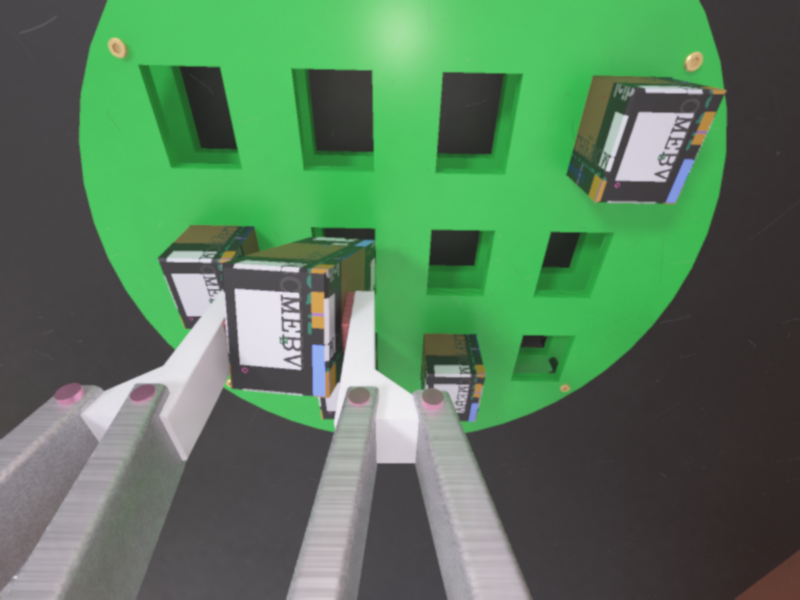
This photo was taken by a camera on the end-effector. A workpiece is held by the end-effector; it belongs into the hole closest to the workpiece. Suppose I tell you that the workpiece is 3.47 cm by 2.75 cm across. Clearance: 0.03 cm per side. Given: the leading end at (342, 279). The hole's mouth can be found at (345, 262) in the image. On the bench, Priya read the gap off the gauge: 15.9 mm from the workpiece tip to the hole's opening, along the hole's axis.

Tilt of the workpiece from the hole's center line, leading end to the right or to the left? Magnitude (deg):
11 degrees right
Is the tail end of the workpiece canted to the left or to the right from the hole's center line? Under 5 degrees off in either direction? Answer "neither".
left
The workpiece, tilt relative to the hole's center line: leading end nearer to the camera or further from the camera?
further
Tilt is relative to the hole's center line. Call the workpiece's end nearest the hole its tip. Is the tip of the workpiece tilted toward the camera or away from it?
away
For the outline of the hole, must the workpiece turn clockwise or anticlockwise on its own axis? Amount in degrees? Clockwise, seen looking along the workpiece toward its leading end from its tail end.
0 degrees
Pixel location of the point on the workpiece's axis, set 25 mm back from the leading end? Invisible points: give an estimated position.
(325, 293)
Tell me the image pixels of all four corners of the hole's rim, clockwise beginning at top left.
(310, 227), (375, 228), (376, 294), (318, 293)
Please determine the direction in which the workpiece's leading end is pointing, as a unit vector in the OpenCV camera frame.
[0.11, -0.25, 0.96]
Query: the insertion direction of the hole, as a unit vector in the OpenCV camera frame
[0.00, -0.58, 0.81]
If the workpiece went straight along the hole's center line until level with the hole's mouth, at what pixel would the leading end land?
(347, 260)
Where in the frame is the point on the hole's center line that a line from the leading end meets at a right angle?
(341, 281)
